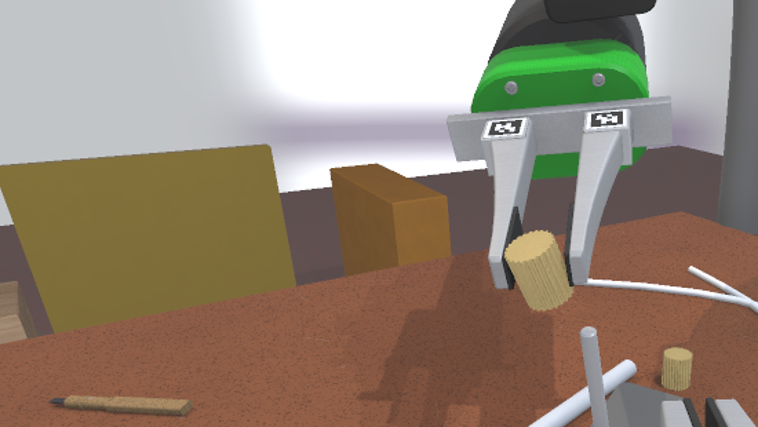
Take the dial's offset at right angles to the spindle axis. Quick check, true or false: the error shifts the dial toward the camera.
False
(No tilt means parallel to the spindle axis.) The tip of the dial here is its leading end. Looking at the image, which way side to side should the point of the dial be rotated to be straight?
Left
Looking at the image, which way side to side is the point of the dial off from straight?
Right
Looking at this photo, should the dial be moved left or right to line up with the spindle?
It should be moved right.
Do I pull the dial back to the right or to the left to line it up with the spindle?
right
